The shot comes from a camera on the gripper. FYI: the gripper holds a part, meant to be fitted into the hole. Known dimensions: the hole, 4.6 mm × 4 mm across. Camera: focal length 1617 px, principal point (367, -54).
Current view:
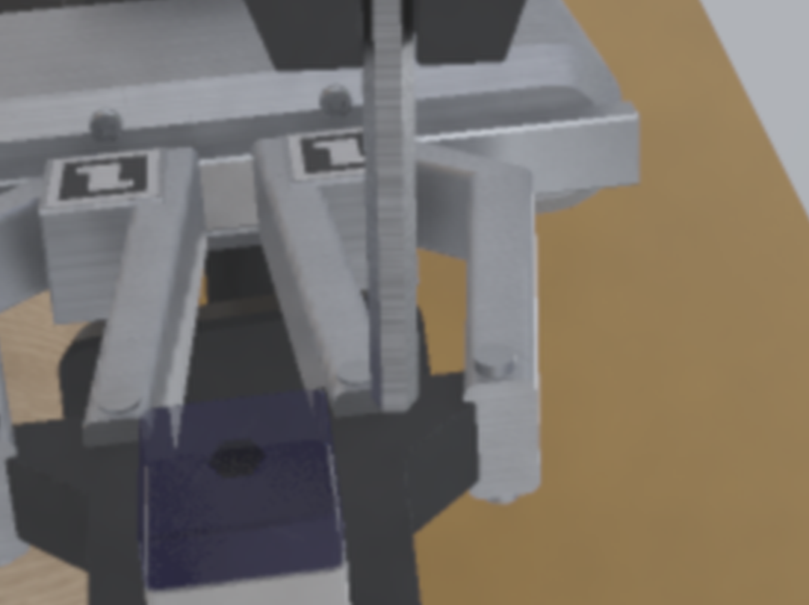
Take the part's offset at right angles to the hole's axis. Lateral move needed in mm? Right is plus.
-12.9 mm
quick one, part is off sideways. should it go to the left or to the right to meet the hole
to the left
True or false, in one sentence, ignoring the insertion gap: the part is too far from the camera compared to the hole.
True, it is too far from the camera.
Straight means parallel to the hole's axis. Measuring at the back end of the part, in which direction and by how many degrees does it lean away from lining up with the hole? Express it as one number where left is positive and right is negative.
-2°
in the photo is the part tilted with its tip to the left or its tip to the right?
left
